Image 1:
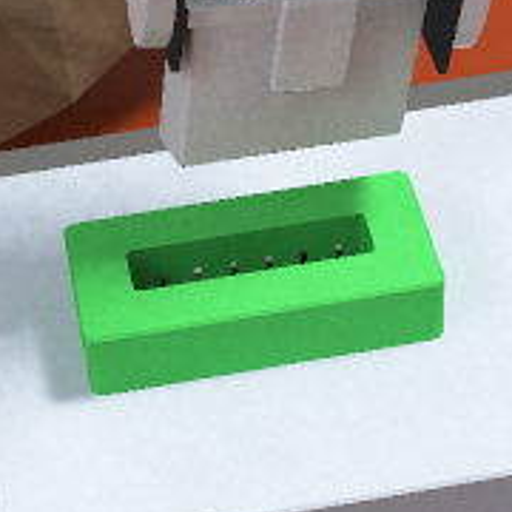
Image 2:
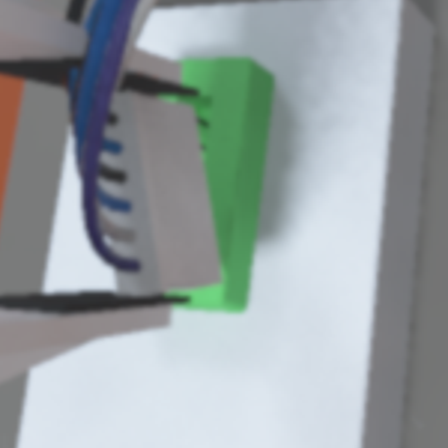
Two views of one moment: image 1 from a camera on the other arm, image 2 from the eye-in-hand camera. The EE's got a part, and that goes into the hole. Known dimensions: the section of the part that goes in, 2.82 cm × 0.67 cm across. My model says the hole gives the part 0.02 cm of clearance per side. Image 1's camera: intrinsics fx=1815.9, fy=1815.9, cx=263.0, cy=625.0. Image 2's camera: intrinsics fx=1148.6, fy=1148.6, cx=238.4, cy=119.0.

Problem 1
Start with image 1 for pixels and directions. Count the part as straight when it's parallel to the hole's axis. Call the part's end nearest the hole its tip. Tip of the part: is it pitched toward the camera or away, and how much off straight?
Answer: Toward, 4°

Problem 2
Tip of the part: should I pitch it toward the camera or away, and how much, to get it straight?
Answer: Away, 4°

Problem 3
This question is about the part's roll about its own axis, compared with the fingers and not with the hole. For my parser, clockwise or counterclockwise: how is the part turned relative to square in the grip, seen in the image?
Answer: counterclockwise

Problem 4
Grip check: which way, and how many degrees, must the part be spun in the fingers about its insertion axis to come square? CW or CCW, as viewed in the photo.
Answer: CW 13°

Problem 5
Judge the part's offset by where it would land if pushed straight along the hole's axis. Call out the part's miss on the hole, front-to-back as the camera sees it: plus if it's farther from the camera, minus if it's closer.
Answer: +8.5 mm

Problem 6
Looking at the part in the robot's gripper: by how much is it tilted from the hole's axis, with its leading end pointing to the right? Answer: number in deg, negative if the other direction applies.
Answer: -10

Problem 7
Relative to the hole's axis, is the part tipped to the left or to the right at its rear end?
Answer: Right

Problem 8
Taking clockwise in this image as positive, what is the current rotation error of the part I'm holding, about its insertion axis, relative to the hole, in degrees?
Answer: -13°

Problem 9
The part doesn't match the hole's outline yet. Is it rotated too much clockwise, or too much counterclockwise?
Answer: It's rotated too much counterclockwise.
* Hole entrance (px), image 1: (250, 251)
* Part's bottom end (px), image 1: (281, 135)
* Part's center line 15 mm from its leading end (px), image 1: (299, 17)
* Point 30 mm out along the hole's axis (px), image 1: (232, 30)
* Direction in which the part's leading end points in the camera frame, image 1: [-0.12, 0.65, 0.75]
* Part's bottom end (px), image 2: (190, 197)
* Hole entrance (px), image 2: (183, 176)
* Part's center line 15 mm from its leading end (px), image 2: (141, 193)
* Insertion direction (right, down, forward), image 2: [0.46, 0.28, 0.84]
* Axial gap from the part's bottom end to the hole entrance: 9.7 mm
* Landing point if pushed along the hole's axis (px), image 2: (219, 210)
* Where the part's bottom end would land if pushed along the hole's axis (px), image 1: (285, 201)

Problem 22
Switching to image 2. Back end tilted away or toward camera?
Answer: toward

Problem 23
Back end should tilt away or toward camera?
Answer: away
